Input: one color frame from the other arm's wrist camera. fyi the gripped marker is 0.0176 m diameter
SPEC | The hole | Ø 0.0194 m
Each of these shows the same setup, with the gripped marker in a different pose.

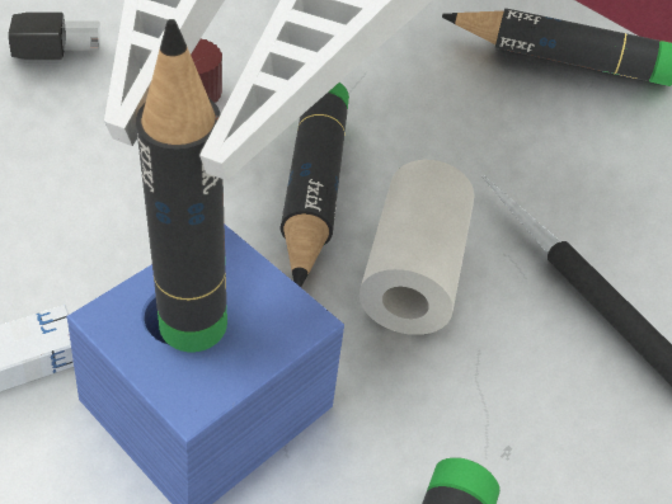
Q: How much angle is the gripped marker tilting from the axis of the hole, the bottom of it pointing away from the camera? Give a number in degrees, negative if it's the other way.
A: 4
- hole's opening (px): [181, 314]
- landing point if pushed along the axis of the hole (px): [193, 330]

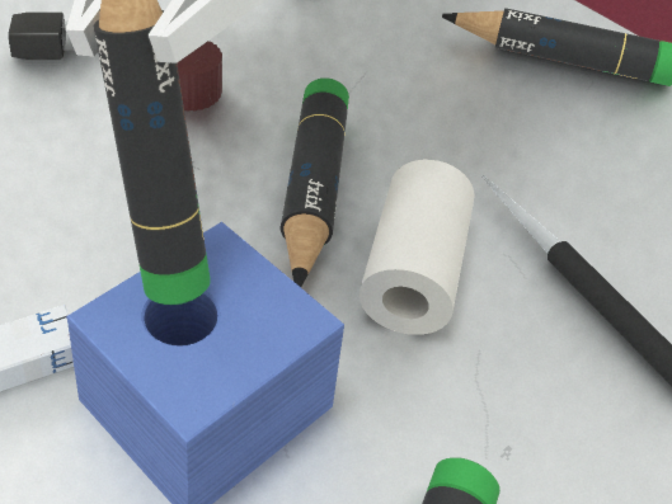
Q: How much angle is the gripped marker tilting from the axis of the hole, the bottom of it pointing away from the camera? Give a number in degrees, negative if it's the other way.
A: -16
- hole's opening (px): [181, 314]
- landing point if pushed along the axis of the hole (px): [178, 303]

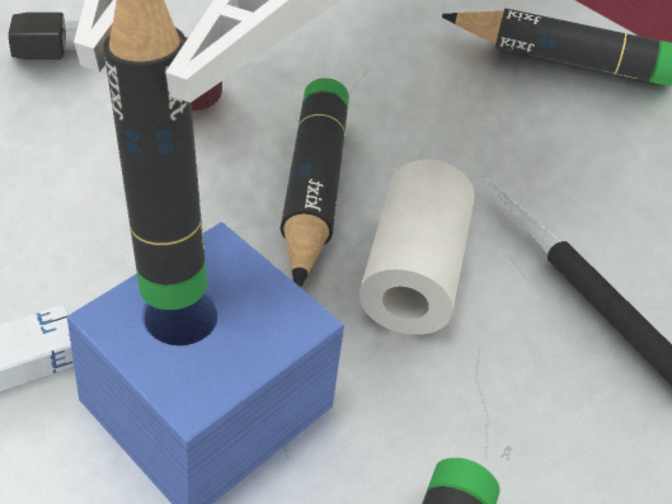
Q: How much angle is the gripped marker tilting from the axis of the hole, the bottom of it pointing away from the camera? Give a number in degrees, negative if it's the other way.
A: -4
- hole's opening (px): [181, 314]
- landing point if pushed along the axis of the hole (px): [174, 310]

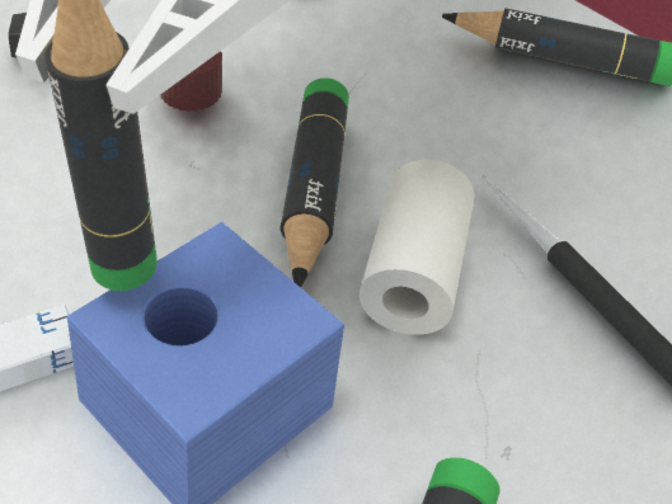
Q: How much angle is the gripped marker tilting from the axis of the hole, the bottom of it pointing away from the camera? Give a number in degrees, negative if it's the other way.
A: 5
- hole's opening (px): [181, 314]
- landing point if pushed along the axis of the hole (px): [126, 288]

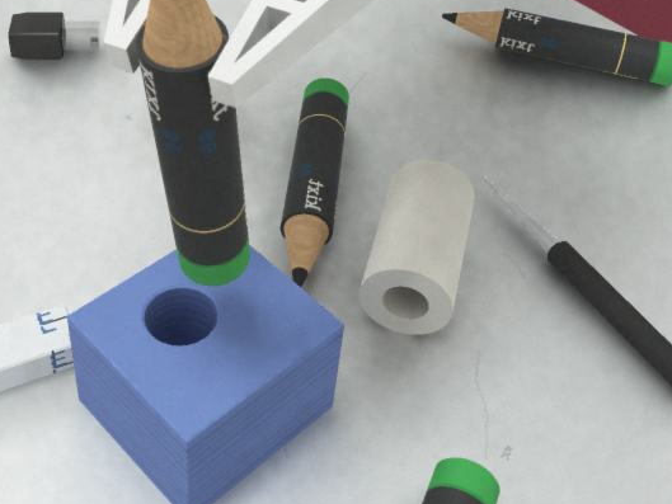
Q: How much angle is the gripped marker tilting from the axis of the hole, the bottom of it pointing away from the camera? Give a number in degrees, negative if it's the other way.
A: 8
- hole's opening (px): [181, 314]
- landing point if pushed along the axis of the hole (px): [214, 321]

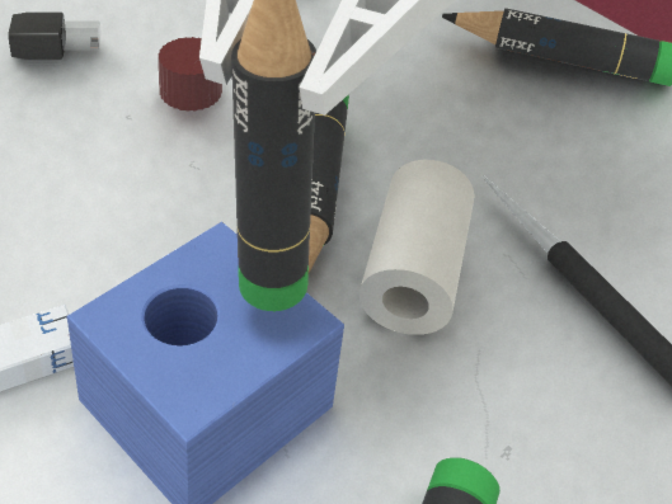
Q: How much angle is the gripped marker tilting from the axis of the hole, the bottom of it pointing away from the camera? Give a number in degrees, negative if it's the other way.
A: 1
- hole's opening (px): [181, 314]
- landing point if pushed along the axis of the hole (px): [271, 320]
